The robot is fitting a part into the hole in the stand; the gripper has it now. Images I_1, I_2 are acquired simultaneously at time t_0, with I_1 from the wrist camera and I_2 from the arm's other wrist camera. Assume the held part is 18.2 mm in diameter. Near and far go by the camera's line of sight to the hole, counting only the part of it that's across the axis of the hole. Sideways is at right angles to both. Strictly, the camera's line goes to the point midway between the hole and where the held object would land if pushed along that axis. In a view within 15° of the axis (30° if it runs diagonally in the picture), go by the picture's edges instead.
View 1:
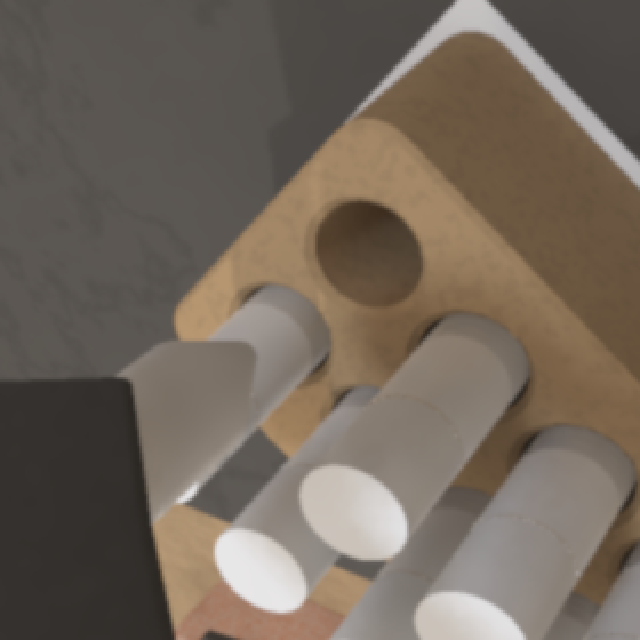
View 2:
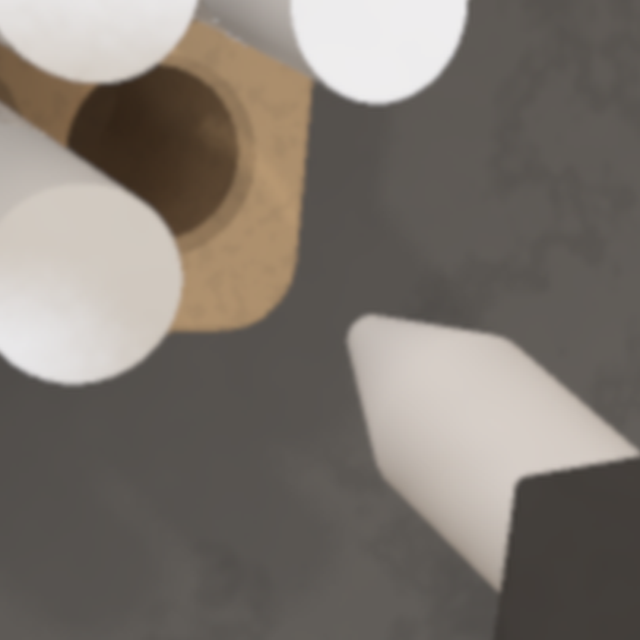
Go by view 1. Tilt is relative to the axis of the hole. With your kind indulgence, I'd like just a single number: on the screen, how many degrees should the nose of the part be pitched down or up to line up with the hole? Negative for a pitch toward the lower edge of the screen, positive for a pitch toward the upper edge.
+2°
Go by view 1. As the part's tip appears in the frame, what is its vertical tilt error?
Tip tilted down
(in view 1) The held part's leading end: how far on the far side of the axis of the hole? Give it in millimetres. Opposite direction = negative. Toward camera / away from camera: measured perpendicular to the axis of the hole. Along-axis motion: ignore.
-6
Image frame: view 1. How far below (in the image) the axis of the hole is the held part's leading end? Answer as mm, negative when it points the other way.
-3
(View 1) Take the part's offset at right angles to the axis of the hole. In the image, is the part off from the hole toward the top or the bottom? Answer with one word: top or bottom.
top
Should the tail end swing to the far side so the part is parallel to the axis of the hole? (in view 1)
yes
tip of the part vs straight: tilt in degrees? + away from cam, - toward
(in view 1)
+9°
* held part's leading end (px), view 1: (243, 355)
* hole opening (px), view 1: (363, 259)
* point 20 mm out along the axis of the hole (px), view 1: (307, 315)
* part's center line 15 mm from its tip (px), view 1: (194, 396)
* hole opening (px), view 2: (160, 158)
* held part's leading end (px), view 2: (367, 335)
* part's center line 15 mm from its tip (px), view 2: (448, 410)
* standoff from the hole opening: 43 mm
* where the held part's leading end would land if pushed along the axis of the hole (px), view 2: (181, 209)
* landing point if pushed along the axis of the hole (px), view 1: (373, 228)
